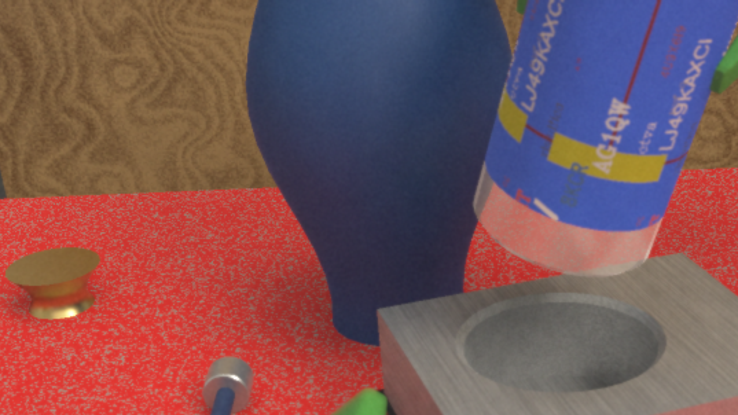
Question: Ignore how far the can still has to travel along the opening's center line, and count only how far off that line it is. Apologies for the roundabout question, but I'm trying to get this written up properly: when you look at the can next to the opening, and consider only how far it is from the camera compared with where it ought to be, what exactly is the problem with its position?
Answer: It's too far from the camera

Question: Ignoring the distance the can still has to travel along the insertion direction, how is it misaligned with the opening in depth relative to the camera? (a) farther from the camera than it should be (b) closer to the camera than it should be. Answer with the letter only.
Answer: a

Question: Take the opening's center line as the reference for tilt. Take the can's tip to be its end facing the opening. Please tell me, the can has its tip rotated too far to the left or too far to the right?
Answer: Too far to the left.

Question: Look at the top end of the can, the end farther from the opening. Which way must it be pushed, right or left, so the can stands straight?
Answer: Left

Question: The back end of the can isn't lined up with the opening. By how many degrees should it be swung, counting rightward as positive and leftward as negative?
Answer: -16°

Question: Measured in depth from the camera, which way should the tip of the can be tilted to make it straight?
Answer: Toward the camera
